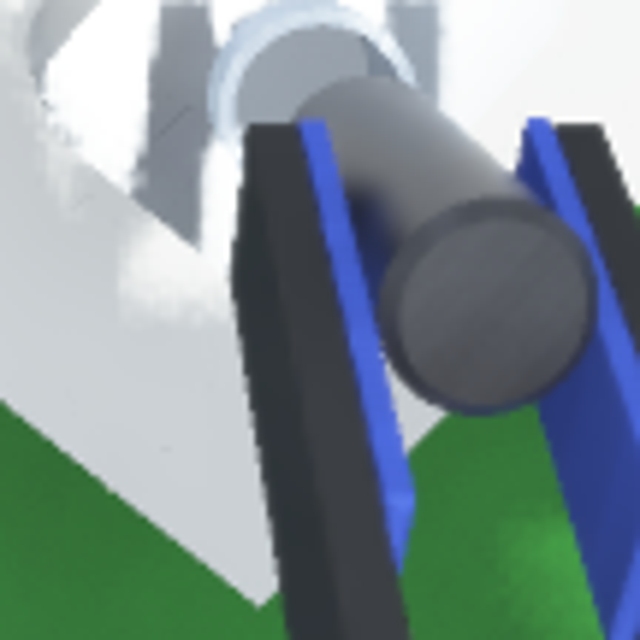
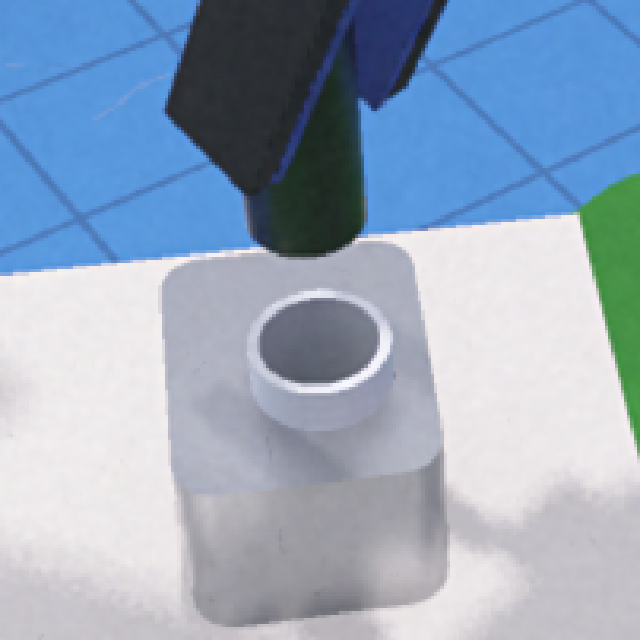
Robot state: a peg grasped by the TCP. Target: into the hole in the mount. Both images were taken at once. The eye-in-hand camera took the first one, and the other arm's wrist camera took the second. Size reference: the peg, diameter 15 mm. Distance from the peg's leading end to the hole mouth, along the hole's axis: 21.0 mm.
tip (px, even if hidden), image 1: (363, 160)
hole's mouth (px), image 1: (319, 109)
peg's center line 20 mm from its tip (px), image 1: (414, 220)
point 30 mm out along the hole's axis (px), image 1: (385, 186)
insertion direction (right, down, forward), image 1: [0.02, -0.14, 0.99]
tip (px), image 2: (307, 223)
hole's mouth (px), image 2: (319, 340)
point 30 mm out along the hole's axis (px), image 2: (302, 169)
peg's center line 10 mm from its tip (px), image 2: (301, 163)
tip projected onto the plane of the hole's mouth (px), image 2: (318, 340)
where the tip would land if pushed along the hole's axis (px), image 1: (319, 109)
